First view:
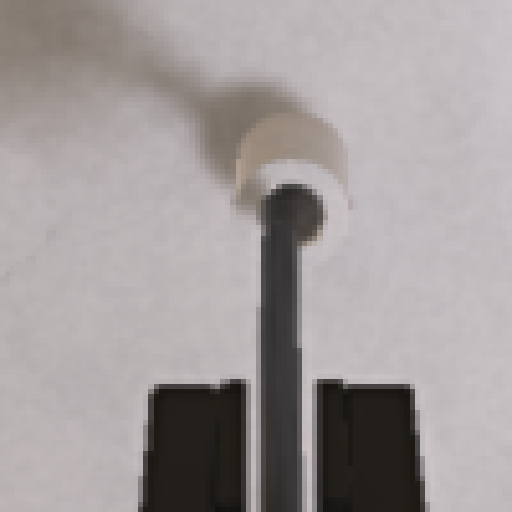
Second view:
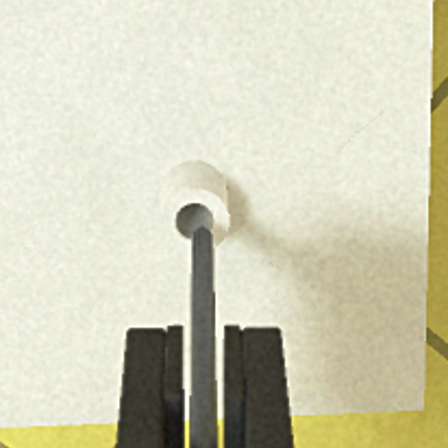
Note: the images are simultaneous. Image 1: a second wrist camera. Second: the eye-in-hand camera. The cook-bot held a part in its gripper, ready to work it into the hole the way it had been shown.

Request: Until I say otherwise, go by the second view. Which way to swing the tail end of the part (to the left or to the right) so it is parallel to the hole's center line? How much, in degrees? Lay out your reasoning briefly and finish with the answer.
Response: Tip at (202, 227)
50 mm back along its center line: (203, 420)
If it were straight, that would be at (210, 420)
The difference has a component of 6.6 px to the left
At about 11.73 px/mm, that's 6.6 / 11.73 = 0.6 mm
Its tail end leans asin(0.6 / 50) = 1° that way, so its tip points to the right
Answer: Right, 1 deg
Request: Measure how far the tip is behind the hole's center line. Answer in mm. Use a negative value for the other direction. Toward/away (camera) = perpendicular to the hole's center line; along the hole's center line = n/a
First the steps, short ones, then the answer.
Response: The second view: tip at (202, 227), hole at (194, 222)
The first view: tip at (279, 224), hole at (291, 216)
Let g be the gap along the axis, d the offset away from the second view's camera, and s the offset to the right in the second view
s ≈ 0.8 mm
In the second view it looks 0.6 mm out along the axis: 0.32 g + 0.95 d - 0.01 s = 0.6
In the first view it looks 0.6 mm out along the axis: 0.33 g - 0.94 d + 0.04 s = 0.6
Solving: g = 1.8 mm, d = 0.0 mm
Answer: 0.0
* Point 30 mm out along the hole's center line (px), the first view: (288, 390)
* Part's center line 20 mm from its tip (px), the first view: (280, 336)
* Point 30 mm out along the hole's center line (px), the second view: (198, 323)
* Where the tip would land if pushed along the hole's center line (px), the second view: (201, 222)
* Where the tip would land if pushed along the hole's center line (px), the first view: (279, 215)
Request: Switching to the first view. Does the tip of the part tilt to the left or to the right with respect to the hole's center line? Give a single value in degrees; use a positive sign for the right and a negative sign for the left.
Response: -1
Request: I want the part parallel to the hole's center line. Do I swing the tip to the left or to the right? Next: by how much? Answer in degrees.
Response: Right, 1 deg
